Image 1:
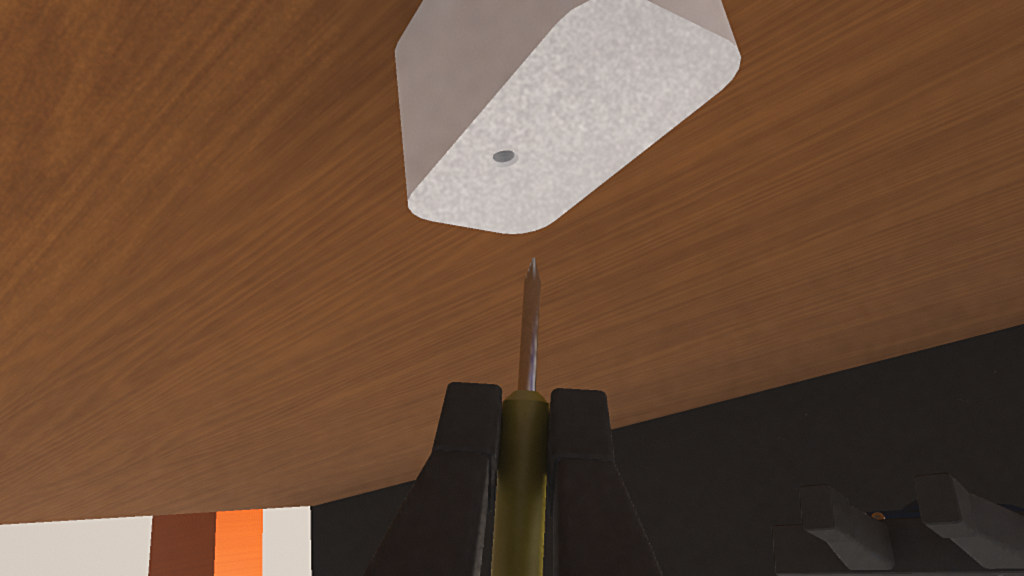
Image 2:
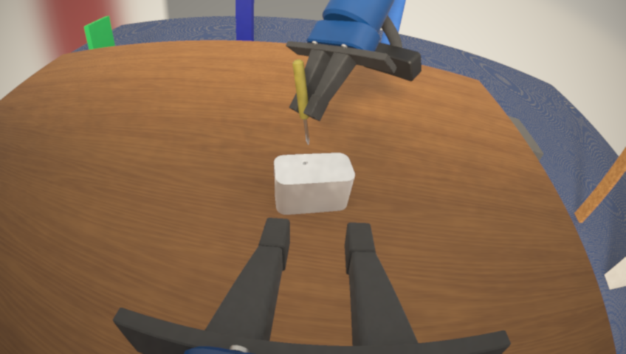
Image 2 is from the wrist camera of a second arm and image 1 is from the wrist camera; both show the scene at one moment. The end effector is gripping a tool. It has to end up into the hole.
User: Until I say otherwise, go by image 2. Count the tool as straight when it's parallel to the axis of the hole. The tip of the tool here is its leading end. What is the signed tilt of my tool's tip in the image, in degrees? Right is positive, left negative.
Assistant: 11°

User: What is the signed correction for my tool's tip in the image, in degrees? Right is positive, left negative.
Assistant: -11°

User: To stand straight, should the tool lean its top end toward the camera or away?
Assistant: toward

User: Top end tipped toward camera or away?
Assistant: away

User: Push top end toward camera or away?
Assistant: toward

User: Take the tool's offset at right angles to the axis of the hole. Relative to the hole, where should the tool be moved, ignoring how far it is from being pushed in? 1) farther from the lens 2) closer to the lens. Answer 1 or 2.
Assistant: 1

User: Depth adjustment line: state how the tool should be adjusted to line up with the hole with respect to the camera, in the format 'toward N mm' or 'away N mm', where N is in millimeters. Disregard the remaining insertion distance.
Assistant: away 2.0 mm

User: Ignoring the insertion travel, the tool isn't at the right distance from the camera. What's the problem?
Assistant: It's too close to the camera.

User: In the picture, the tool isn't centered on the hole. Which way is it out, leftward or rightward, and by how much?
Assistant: Rightward, 1.9 mm
